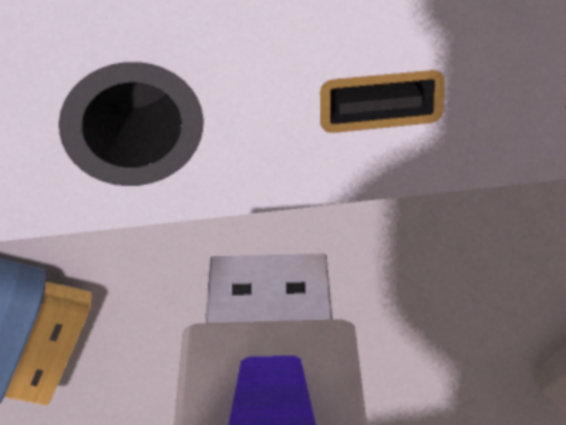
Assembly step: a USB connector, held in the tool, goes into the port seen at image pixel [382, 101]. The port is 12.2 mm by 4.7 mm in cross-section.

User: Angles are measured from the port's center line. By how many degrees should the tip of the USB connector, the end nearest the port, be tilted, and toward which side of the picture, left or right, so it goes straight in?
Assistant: 6° to the left
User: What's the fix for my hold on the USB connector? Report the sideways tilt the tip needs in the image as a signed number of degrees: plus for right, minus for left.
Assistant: -6°
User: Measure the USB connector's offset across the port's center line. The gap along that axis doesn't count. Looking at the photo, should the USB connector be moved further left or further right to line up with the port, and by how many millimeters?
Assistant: Further right, 17.4 mm
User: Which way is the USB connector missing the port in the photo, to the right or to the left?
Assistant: It's missing it to the left.
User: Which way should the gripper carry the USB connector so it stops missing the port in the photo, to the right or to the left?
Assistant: It should carry it to the right.
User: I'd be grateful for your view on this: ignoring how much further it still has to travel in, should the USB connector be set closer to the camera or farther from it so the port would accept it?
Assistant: closer
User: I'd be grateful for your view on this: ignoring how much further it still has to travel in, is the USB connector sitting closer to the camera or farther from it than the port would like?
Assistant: farther
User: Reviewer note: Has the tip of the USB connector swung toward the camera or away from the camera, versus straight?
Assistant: The tip has swung 2° away from the camera.
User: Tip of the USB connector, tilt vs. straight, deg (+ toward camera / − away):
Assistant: -2°
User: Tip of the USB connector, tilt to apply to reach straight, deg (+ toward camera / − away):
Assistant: 2°
